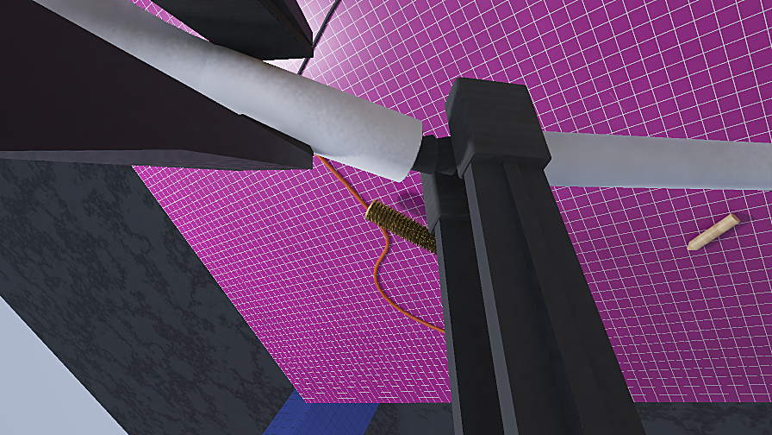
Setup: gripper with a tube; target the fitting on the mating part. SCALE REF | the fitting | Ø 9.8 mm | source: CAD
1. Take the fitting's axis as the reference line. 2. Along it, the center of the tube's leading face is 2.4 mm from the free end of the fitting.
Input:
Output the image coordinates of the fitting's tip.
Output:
[411, 154]
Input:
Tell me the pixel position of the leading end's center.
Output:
[409, 151]
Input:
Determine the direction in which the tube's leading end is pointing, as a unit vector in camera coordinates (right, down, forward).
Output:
[0.93, 0.29, 0.24]
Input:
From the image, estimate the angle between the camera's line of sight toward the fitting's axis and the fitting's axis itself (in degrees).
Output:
73°
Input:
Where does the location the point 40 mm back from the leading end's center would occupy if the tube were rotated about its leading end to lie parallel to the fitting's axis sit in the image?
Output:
[224, 144]
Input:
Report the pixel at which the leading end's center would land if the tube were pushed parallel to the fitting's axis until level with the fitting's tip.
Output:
[420, 152]
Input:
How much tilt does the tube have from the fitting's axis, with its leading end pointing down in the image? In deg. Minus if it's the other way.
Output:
17
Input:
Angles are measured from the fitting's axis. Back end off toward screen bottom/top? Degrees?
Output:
Toward screen top, 17°
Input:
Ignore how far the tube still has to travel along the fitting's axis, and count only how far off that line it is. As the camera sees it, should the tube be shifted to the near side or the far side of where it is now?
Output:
the far side
